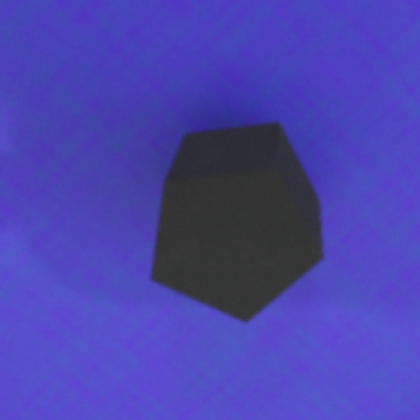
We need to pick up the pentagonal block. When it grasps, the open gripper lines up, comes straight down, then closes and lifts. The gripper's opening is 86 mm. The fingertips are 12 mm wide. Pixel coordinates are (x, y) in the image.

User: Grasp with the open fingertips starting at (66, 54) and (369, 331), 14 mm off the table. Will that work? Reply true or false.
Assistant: true
